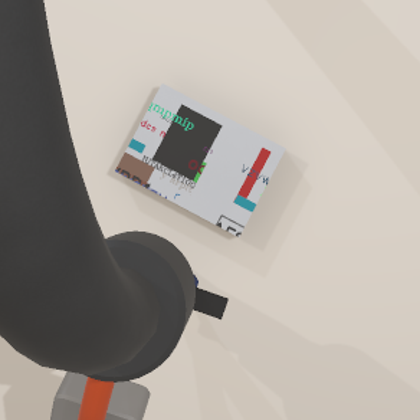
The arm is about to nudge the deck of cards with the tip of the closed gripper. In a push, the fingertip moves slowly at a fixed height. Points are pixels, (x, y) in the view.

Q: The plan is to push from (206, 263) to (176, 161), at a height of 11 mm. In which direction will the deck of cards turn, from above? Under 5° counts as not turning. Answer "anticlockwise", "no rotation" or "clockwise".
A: clockwise
